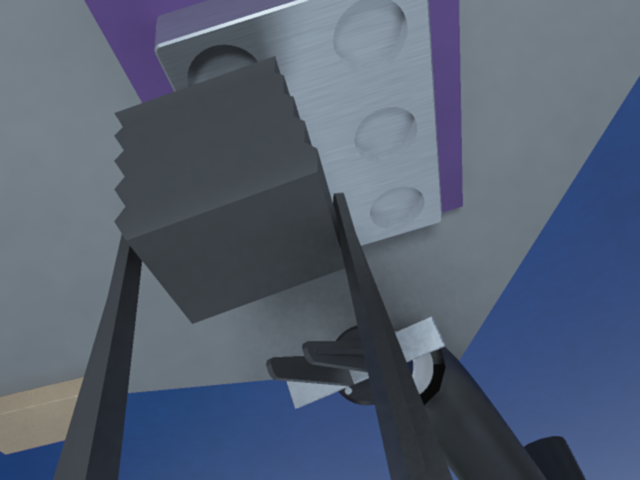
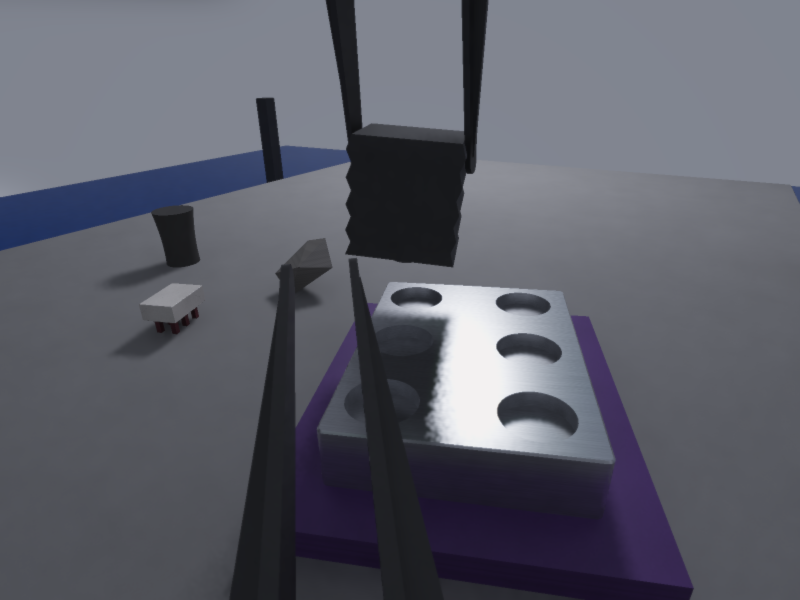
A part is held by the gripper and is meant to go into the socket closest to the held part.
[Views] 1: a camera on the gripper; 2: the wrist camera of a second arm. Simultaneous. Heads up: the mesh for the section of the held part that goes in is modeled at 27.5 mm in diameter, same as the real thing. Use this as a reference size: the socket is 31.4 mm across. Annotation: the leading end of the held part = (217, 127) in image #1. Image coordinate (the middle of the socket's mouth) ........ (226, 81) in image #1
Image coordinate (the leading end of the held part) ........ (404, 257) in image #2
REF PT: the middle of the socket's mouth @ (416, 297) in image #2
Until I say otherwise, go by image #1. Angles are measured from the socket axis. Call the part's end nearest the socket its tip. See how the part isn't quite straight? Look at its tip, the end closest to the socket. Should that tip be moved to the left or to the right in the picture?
Right
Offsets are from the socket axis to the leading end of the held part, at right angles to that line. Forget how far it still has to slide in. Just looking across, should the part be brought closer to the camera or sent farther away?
closer
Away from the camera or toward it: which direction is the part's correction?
Toward the camera.
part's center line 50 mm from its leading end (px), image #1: (237, 213)
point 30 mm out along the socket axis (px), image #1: (231, 121)
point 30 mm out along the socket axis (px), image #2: (416, 250)
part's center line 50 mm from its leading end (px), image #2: (410, 170)
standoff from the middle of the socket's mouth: 26.1 mm
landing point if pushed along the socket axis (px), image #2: (405, 298)
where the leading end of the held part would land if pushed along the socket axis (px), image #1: (213, 92)
